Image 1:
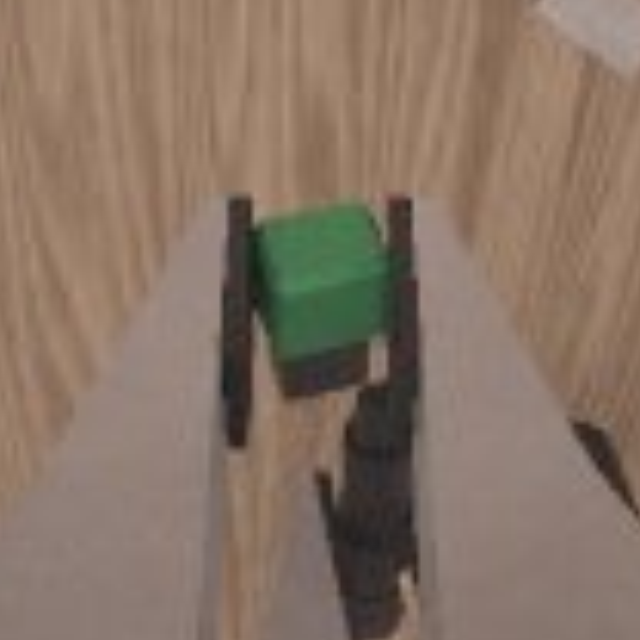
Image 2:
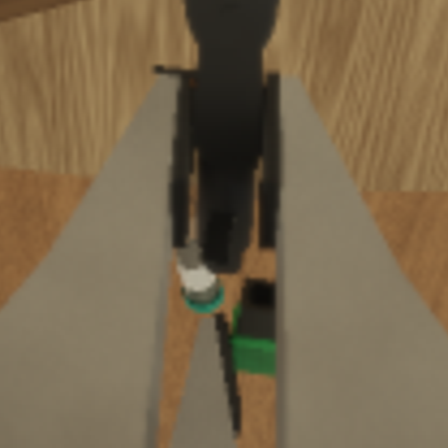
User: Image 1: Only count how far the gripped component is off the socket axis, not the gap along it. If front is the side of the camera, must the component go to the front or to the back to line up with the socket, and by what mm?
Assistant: To the front, 3 mm.

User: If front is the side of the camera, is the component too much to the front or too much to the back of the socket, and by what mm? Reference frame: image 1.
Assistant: Too much to the back, 3 mm.

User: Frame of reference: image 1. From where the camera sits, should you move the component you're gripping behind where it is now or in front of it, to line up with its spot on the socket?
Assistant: In front

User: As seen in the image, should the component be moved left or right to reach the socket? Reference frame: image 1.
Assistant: Left
